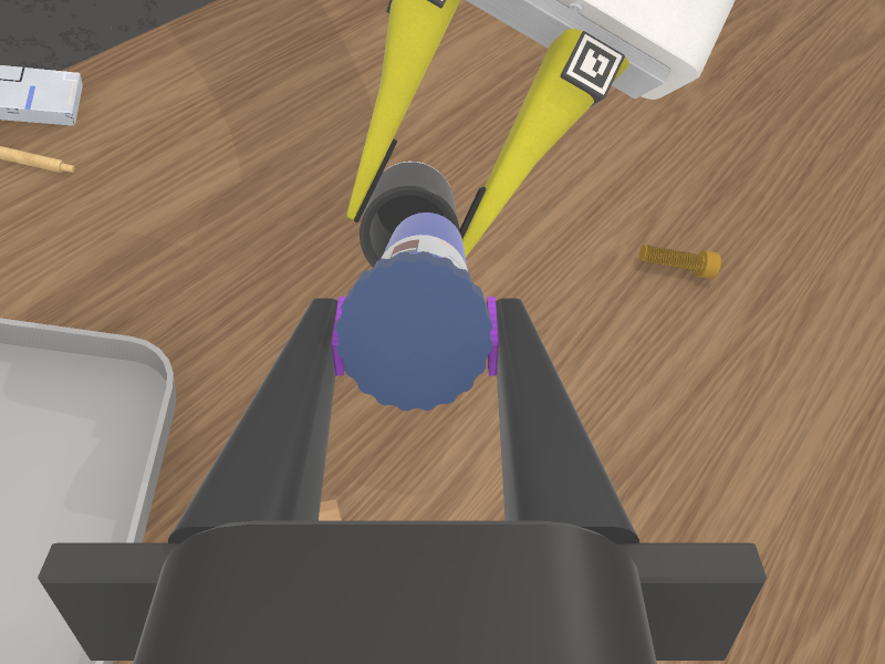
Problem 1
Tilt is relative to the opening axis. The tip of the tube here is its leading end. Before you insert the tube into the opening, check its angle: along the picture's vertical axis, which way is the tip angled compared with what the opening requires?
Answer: Down
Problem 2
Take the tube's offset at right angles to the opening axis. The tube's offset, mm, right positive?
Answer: 5 mm
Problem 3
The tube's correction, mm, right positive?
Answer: -5 mm
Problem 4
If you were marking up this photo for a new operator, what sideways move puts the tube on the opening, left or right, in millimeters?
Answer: Left, 5 mm
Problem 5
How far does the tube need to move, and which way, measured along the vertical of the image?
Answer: 1 mm toward the bottom
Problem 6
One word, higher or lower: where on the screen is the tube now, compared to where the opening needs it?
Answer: higher
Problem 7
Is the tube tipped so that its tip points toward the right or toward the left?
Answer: Its tip points toward the right.
